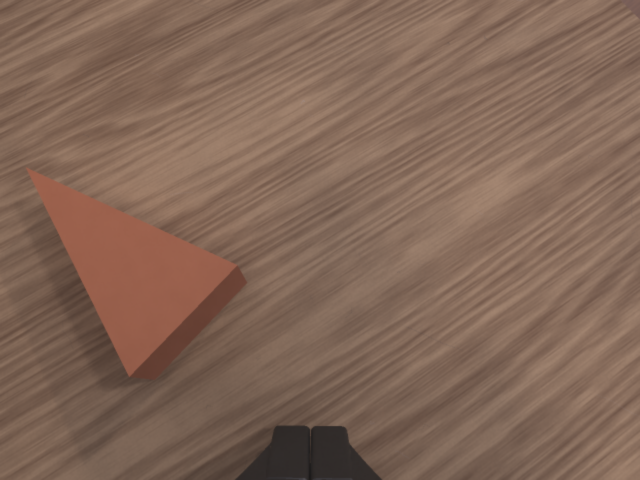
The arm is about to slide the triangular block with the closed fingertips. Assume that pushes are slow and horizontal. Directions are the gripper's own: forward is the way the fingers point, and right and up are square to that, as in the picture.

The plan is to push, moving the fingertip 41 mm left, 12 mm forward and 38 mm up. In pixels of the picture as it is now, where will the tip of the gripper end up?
[183, 316]

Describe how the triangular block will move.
It slides along with almost no turn.

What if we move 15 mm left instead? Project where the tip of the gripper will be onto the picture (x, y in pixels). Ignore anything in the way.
[259, 453]

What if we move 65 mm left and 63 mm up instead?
[91, 237]

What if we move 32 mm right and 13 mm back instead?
[429, 475]
